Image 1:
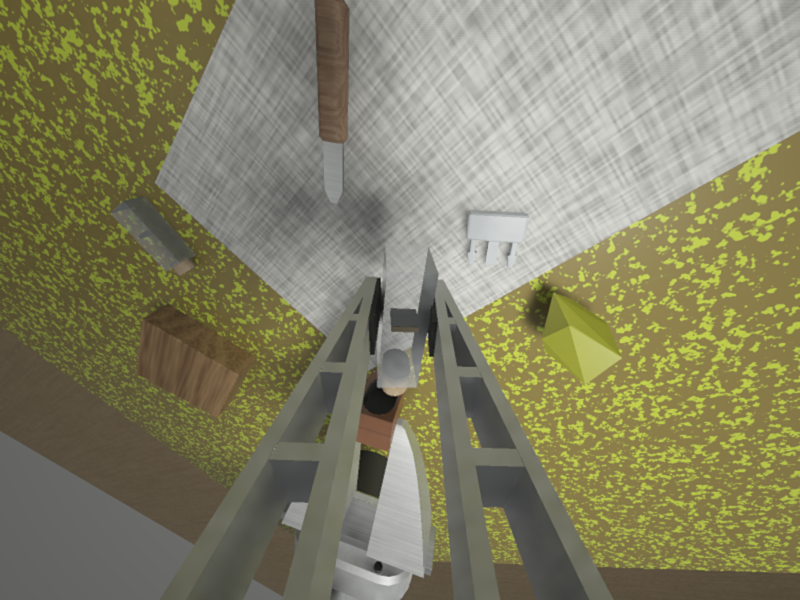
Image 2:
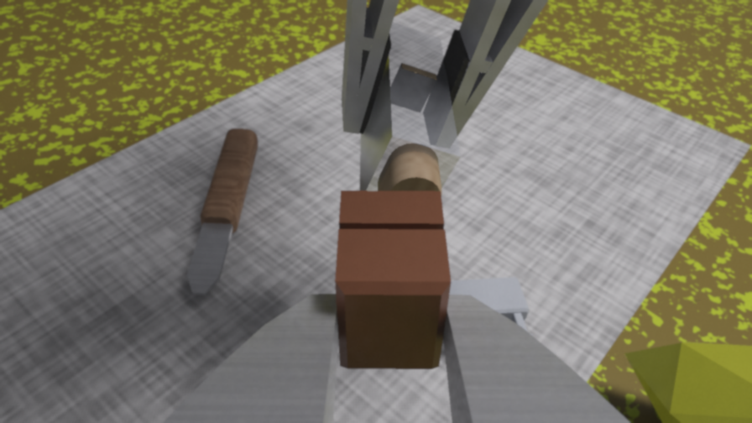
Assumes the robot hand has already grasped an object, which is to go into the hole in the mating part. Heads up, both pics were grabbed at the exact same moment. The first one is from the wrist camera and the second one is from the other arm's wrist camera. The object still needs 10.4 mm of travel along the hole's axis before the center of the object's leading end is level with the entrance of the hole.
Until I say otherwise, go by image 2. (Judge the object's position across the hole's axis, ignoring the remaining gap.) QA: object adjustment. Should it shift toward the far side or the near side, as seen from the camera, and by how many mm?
Near side, 1.8 mm
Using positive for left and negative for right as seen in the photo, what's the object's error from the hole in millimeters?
-4.5 mm
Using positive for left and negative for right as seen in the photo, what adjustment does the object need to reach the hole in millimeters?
+4.5 mm
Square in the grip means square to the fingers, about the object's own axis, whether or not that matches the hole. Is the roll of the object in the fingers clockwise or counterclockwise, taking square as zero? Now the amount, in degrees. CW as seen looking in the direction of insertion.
Counterclockwise, 6°
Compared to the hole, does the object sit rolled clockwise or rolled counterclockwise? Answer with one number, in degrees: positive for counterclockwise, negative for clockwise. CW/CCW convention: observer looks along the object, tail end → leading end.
20
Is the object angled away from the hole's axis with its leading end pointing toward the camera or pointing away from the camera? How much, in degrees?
0°
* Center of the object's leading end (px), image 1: (393, 380)
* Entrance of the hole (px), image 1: (381, 394)
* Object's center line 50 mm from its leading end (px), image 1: (406, 285)
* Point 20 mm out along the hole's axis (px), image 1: (384, 364)
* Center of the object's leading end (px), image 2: (409, 206)
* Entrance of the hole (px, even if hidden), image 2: (389, 235)
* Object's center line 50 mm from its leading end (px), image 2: (401, 82)
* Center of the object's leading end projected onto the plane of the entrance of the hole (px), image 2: (411, 240)
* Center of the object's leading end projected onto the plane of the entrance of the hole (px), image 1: (391, 395)
